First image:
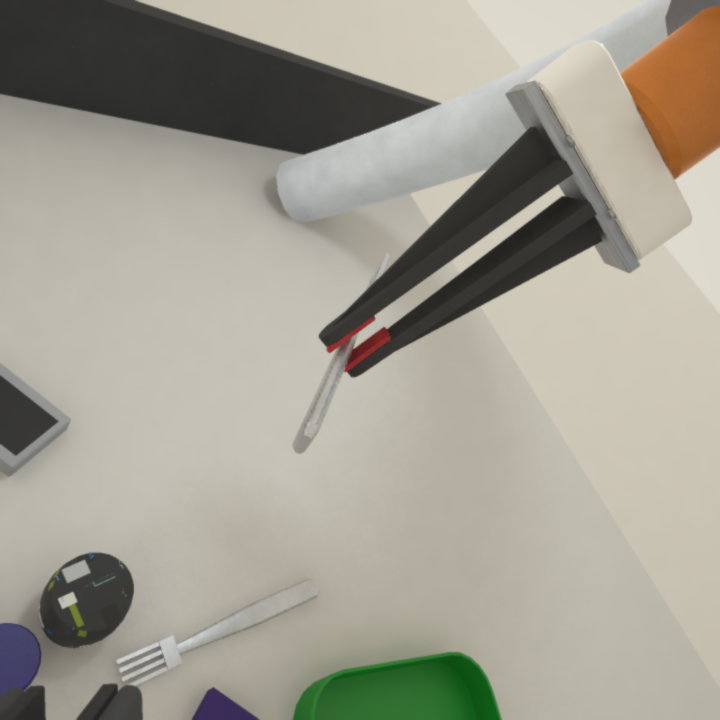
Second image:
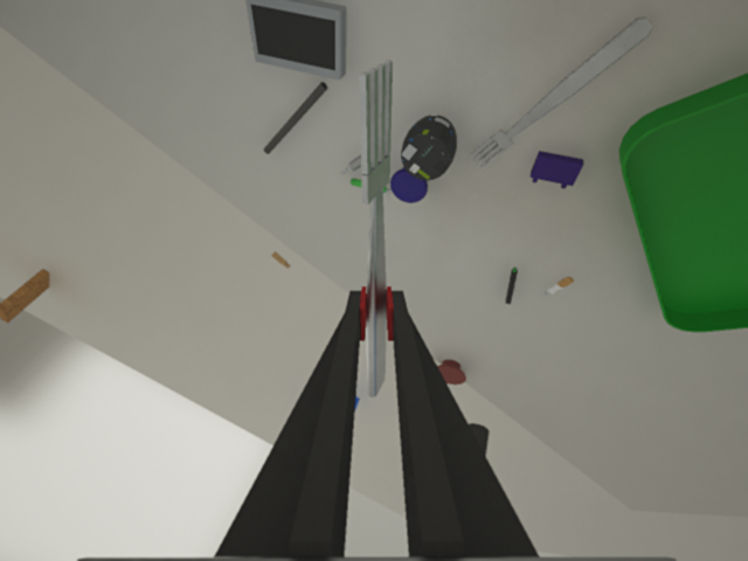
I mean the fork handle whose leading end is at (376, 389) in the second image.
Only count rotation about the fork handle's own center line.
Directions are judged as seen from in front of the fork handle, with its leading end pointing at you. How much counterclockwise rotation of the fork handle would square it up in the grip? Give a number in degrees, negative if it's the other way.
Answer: -24
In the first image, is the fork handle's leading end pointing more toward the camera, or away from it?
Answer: toward
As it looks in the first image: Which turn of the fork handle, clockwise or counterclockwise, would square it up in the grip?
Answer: clockwise
